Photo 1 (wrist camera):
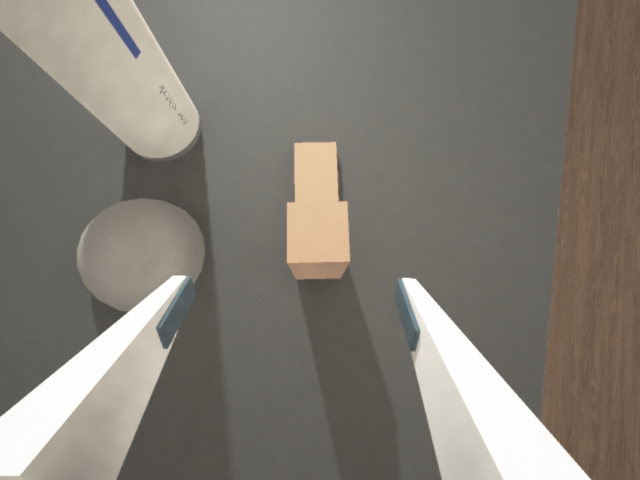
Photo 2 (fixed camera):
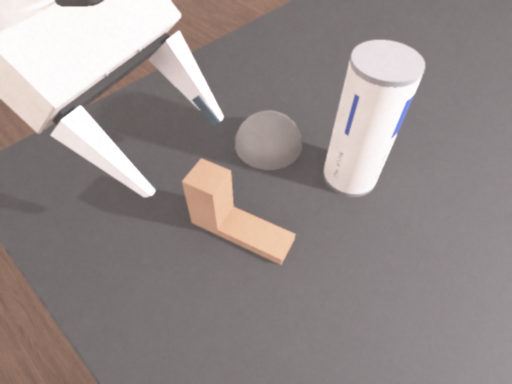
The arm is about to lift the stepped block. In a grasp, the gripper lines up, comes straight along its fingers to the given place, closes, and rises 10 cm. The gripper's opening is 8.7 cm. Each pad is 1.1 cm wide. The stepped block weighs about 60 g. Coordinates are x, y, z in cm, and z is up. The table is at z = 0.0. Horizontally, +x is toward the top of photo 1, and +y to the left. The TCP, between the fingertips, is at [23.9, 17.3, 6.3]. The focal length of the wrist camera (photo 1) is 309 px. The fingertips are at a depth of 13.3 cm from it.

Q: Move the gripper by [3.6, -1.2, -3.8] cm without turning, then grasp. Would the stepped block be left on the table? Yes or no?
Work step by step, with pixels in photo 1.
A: Open fingertips: [247, 230] and [397, 231]
Their height above the table: 2.5 cm
Way in: clear.
The fingers overlap it by 4.1 cm from their tips.
Width at the pads: 2.7 cm
Once gripped, the pads press on it head-on.
Weight: about 60 g
Center of mass: [317, 229]
The pads can hold that.
Answer: No

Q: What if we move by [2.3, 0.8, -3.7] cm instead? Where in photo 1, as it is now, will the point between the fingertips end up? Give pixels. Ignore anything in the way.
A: [286, 251]

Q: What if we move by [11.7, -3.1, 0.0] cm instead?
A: [358, 61]

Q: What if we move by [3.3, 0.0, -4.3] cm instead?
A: [301, 237]

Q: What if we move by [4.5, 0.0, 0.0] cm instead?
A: [296, 189]

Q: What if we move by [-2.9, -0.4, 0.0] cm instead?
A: [303, 357]

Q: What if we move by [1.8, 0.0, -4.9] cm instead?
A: [301, 264]

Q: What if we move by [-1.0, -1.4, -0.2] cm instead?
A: [328, 310]

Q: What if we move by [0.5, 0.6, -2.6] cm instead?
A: [287, 281]
